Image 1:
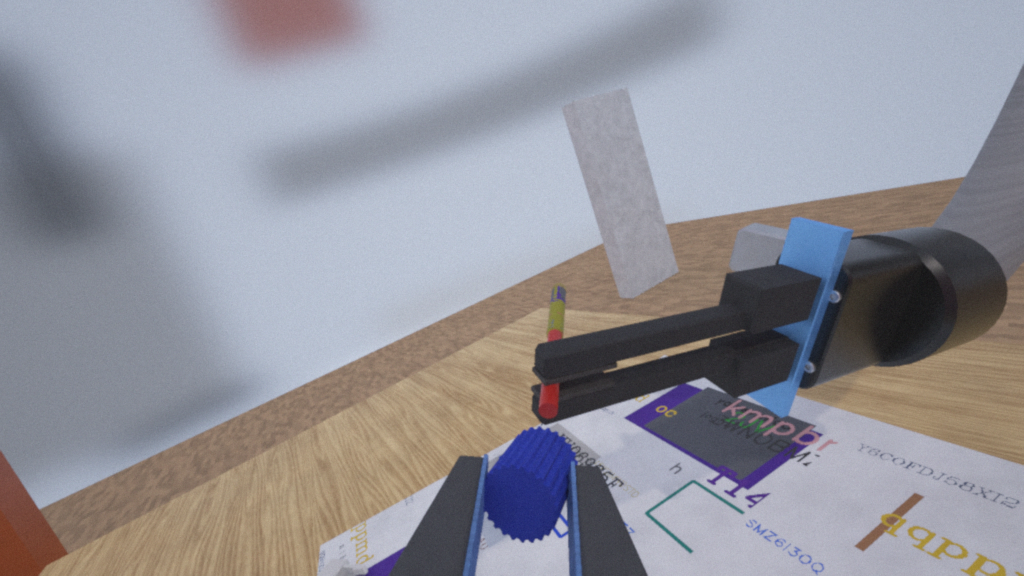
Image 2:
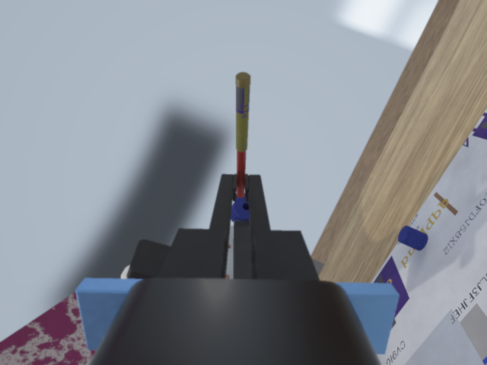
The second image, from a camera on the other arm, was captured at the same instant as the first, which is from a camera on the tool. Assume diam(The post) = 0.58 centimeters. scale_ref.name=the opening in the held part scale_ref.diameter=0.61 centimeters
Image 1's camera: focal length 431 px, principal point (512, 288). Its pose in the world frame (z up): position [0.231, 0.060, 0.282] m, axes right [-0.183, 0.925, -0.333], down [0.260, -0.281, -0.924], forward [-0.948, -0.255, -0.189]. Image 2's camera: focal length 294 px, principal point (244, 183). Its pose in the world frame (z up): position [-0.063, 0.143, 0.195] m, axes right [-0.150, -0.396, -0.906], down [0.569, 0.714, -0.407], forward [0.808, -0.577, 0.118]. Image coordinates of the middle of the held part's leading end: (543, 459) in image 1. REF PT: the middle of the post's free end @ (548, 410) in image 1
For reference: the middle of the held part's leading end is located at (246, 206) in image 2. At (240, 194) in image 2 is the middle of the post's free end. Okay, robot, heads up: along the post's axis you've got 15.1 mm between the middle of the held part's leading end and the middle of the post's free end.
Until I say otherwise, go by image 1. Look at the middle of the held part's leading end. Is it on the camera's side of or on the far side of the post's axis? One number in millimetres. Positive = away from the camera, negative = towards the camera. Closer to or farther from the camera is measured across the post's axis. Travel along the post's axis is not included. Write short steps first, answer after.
Image 1: leading end at (543, 459), post at (548, 410)
Image 2: leading end at (246, 206), post at (240, 194)
Let g be the gap along the axis, d the offset away from image 1's camera, and s the offset to the right in image 1
s ≈ 0.0 mm
In image 1 it looks 13.0 mm out along the axis: 0.63 g + 0.78 d = 13.0
In image 2 it looks 4.6 mm across the axis (right is positive): 1.0 d + 0.01 s = 4.6
Solving: g = 14.9 mm, d = 4.6 mm
Answer: 4.6

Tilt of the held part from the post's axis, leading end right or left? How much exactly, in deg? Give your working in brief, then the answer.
Leading end at (543, 459)
20 mm back along its center line: (518, 502)
If it were straight, that would be at (537, 523)
The difference has a component of 21.3 px left
At about 4.3 px/mm, that's 21.3 / 4.3 = 5.0 mm
Its tail end leans asin(5.0 / 20) = 14° that way, so its leading end points right
Answer: right, 14°

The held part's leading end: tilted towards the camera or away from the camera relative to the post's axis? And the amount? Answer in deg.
away, 13°

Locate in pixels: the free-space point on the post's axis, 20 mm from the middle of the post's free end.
(543, 460)

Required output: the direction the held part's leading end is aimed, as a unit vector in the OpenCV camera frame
[0.36, -0.14, 0.92]

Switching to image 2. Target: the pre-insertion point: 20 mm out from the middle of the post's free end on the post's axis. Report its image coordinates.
(240, 209)

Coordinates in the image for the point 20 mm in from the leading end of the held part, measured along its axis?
(240, 214)

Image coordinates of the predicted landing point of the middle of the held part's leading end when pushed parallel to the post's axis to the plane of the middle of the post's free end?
(246, 194)

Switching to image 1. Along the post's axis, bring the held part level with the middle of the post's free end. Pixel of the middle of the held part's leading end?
(547, 422)

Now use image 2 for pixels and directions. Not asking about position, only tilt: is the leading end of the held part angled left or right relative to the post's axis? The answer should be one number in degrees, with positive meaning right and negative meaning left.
13
